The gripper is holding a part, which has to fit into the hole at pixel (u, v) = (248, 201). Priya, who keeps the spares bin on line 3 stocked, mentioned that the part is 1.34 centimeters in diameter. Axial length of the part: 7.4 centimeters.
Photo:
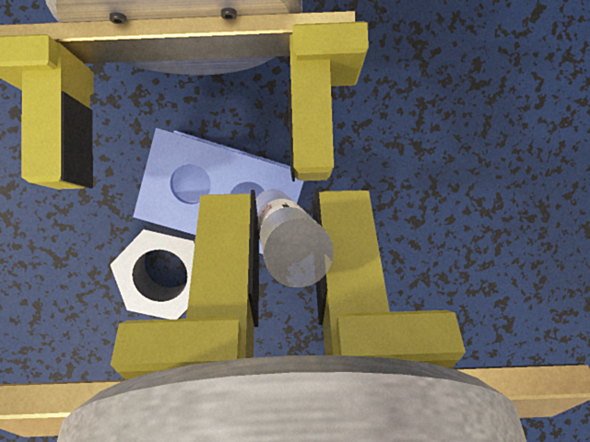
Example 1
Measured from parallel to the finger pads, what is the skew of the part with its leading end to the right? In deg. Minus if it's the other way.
-5

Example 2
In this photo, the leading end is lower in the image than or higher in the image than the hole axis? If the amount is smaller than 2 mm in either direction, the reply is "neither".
neither

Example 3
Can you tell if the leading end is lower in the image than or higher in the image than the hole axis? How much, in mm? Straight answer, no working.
higher, 0.5 mm

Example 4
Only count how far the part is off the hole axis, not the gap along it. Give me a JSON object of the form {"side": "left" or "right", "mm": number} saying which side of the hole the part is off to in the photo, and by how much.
{"side": "right", "mm": 9.5}

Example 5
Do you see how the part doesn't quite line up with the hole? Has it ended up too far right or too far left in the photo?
It's ended up too far right.

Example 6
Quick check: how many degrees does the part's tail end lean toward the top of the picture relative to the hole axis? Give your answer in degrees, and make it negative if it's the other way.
1

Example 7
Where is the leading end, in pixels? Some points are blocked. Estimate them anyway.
(272, 207)

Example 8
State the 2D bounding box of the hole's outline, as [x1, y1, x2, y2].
[228, 181, 268, 220]

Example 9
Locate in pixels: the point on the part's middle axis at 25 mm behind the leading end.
(278, 217)

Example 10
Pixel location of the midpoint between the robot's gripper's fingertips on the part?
(285, 211)

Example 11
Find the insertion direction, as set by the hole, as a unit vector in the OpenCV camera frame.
[-0.06, -0.17, 0.98]

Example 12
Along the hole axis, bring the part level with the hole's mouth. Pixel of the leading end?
(271, 200)
